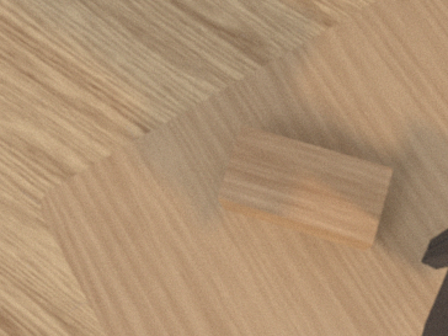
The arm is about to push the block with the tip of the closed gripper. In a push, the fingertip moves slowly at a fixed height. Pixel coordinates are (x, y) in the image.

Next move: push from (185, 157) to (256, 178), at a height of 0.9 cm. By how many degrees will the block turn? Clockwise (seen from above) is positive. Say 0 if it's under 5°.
0
